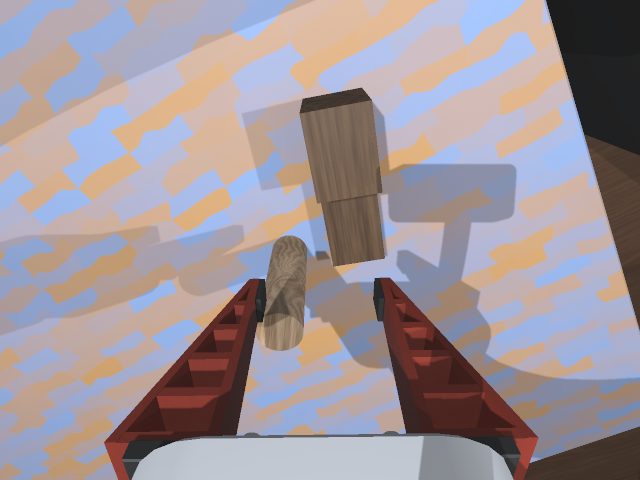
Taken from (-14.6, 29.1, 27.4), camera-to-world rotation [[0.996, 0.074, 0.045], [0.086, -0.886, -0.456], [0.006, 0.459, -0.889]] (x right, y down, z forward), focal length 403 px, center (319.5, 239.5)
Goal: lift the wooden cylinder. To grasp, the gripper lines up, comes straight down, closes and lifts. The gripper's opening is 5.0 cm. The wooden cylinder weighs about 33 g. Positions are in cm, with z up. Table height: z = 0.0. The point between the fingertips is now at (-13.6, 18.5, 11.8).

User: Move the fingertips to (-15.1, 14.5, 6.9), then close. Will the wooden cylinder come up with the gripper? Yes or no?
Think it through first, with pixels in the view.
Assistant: Open fingertips: (248, 295) and (329, 294)
Their height above the table: 6.9 cm
Way in: clear.
The fingers overlap it by 2.7 cm from their tips.
Width at the pads: 2.6 cm
Once gripped, the pads press on it about 5° from head-on.
Weight: about 33 g
Center of mass: (285, 285), 0.7 cm horizontally from the middle of where it's gripped
The pads can hold that.
Answer: Yes
